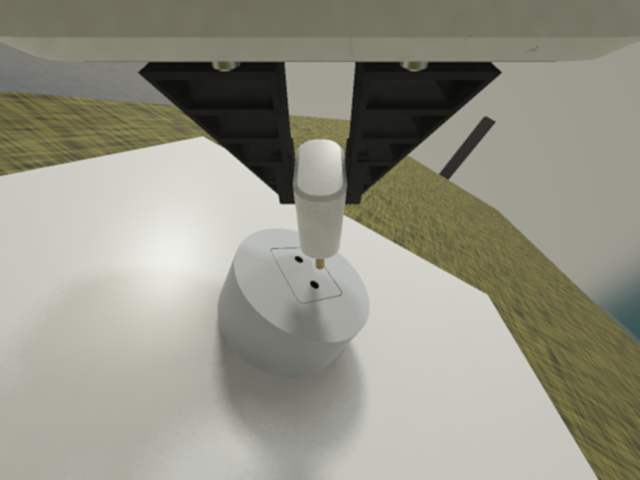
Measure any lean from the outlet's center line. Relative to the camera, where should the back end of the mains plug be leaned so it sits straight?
Away from the camera

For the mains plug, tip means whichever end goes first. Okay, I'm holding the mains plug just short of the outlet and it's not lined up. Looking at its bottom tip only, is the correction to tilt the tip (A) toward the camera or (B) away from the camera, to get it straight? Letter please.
A

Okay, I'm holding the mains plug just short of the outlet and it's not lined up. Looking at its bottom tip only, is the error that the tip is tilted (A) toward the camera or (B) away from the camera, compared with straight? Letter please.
B

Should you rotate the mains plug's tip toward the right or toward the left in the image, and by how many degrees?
Toward the left, 17°

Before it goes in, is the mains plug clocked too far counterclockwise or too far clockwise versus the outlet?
clockwise

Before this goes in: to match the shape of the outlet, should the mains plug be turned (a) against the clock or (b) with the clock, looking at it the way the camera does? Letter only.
a

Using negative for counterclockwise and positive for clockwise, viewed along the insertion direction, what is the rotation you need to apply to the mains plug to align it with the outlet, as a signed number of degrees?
-29°
